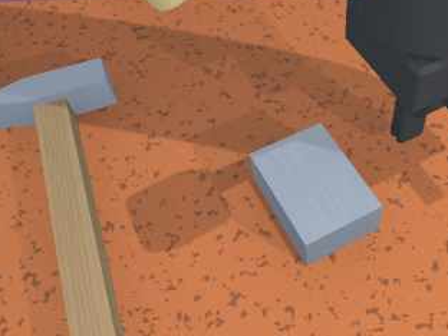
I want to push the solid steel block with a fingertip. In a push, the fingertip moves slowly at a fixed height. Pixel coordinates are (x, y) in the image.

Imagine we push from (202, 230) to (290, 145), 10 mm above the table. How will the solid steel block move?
It slides, and turns clockwise by about 40° (seen from above).
